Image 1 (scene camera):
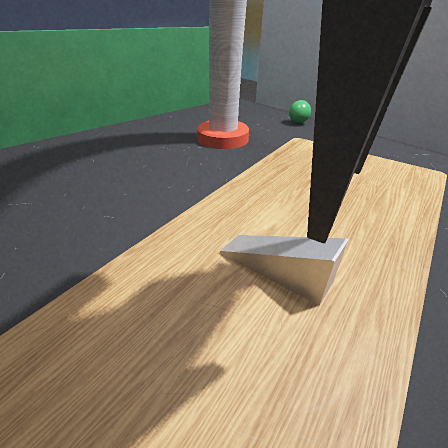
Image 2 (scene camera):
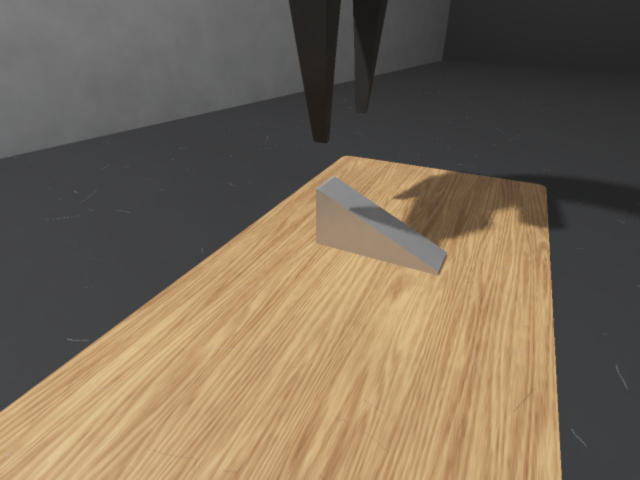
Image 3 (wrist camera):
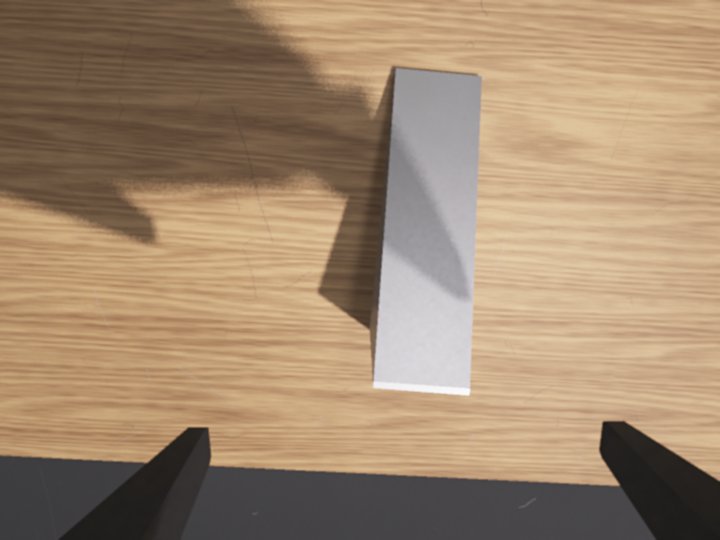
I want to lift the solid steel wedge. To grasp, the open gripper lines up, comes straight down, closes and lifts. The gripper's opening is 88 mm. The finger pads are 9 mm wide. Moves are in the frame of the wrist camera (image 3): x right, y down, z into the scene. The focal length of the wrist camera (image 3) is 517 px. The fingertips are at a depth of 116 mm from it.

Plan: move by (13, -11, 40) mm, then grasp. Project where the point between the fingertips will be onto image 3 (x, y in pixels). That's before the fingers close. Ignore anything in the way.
(437, 358)

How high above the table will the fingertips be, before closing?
48 mm

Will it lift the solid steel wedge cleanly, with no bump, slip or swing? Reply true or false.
false

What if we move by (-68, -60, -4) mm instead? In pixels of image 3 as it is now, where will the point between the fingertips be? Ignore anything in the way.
(96, 168)

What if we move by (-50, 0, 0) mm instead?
(185, 438)

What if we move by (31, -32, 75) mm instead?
(472, 286)

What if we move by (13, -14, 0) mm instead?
(463, 377)

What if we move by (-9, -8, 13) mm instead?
(366, 388)

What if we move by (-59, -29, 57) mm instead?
(214, 295)
